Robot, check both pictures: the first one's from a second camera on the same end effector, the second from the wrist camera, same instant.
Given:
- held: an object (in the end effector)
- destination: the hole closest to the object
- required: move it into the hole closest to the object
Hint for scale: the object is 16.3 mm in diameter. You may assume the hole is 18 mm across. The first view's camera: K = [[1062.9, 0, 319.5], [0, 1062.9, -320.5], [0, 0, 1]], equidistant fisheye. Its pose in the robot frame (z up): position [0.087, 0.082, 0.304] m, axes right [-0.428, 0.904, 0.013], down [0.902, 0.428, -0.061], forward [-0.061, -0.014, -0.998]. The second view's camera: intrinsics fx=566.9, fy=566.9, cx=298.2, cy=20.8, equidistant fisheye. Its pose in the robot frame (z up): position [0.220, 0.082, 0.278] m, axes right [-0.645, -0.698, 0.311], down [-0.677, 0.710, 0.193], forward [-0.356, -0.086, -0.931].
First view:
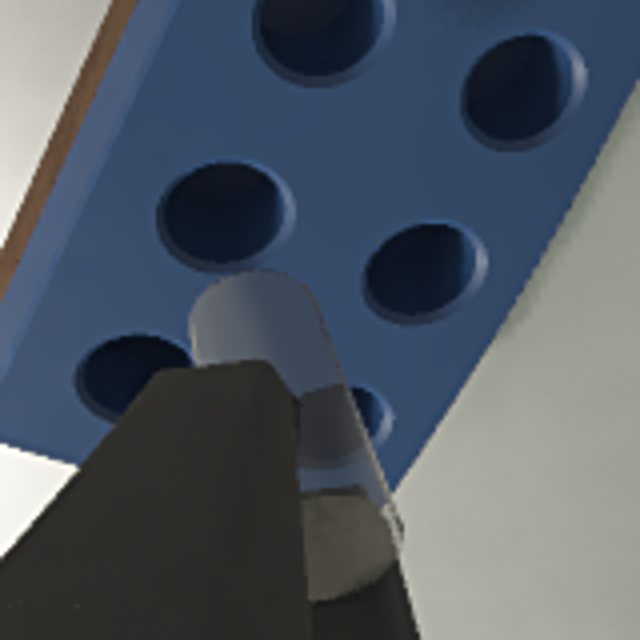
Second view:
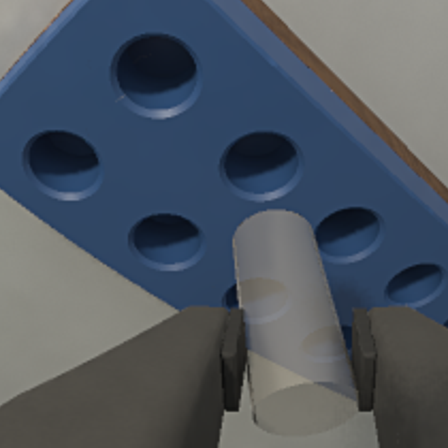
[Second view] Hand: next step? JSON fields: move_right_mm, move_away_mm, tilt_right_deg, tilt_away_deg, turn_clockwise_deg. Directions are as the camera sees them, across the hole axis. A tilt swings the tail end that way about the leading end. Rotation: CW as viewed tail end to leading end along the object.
{"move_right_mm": 0.5, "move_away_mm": 0.0, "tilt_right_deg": 0, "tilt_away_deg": 0, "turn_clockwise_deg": 0}
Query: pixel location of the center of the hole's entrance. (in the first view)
[226, 218]
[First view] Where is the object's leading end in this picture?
[253, 317]
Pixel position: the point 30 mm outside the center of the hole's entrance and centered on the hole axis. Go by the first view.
[257, 336]
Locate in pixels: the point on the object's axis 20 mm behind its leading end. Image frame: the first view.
[280, 416]
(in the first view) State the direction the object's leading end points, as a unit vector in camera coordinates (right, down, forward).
[-0.20, -0.03, 0.98]
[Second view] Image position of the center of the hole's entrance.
[262, 167]
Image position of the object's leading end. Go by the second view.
[272, 237]
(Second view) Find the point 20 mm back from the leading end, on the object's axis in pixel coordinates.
[286, 310]
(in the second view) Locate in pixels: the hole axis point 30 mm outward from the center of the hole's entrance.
[278, 252]
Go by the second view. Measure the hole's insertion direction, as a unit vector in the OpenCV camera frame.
[-0.16, -0.34, 0.93]
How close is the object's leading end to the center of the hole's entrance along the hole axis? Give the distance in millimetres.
25.3 mm
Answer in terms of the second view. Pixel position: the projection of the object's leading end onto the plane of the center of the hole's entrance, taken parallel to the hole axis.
[260, 167]
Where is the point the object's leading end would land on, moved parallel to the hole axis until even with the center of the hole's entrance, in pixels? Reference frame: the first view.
[228, 220]
